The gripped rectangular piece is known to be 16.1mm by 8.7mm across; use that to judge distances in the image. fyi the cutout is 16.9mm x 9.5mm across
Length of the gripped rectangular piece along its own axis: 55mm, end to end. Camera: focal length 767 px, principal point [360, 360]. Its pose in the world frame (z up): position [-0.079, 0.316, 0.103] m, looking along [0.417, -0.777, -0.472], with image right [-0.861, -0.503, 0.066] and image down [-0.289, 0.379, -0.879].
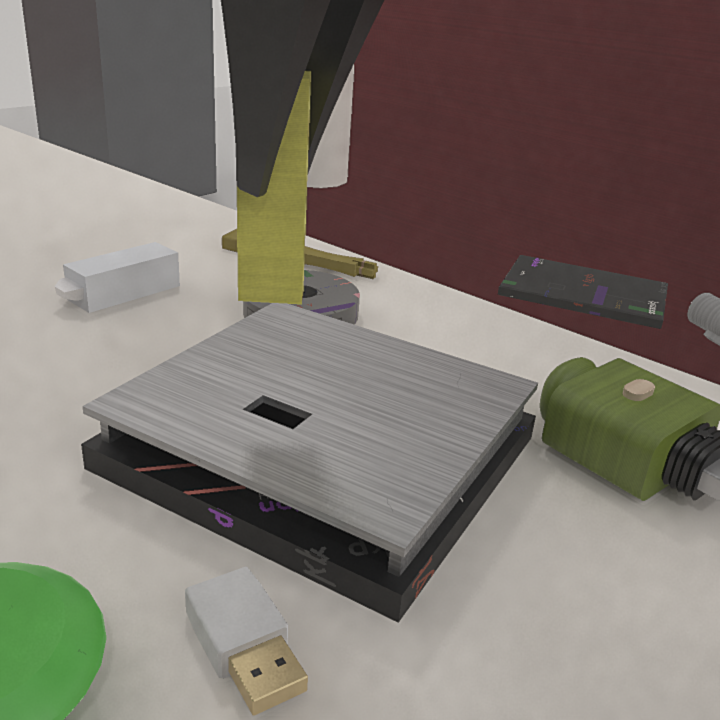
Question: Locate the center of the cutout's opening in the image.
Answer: [277, 411]
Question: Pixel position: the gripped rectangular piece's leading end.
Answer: [271, 295]
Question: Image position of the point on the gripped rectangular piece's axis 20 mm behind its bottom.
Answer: [272, 221]
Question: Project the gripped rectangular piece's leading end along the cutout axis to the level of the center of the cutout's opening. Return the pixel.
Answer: [269, 403]
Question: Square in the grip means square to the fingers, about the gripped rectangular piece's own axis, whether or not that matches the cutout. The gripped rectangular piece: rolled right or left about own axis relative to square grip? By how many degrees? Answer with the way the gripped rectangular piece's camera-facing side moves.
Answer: right, 31 deg
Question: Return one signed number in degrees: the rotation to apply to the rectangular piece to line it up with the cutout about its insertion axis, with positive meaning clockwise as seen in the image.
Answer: 31
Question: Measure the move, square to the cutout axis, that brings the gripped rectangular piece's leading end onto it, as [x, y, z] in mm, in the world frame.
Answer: [-4.1, 2.1, 0.0]
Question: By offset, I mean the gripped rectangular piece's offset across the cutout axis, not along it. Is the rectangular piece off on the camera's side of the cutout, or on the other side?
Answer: the other side
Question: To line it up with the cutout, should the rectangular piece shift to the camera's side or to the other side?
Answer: the camera's side
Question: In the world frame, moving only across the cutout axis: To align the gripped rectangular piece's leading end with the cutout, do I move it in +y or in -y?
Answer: +y
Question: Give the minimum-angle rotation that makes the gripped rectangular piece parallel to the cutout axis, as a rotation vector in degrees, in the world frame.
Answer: [2, 1, 0]
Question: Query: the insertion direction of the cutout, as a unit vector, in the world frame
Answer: [0.00, 0.00, -1.00]
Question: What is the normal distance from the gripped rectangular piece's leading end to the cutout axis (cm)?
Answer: 0.46 cm
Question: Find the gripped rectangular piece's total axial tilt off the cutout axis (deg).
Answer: 2 deg
